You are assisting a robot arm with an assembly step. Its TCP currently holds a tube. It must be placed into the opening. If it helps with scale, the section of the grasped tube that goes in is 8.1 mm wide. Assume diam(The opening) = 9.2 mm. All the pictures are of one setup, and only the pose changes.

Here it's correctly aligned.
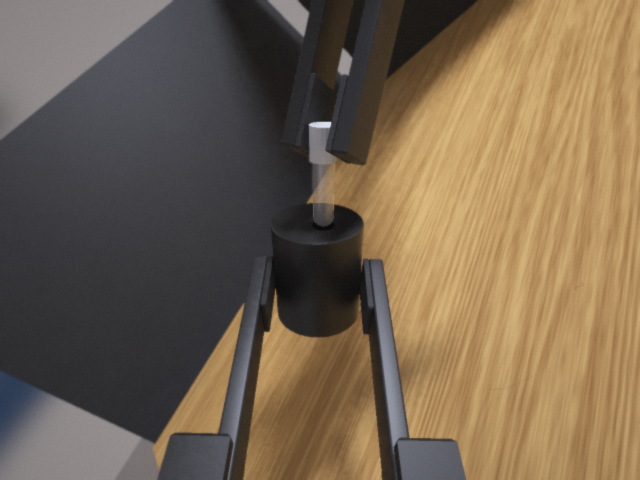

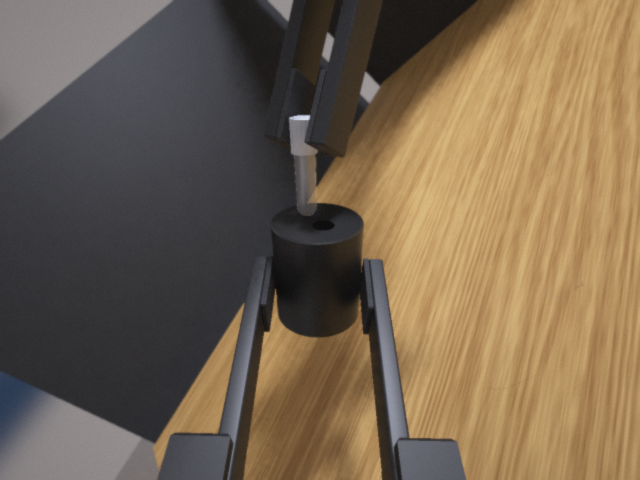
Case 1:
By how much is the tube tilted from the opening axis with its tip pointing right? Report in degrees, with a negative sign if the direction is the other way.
1
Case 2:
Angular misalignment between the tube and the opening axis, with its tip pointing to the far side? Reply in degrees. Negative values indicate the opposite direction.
-1
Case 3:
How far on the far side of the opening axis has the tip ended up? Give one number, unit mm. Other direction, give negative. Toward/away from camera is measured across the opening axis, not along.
7.5
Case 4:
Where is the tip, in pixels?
(307, 215)
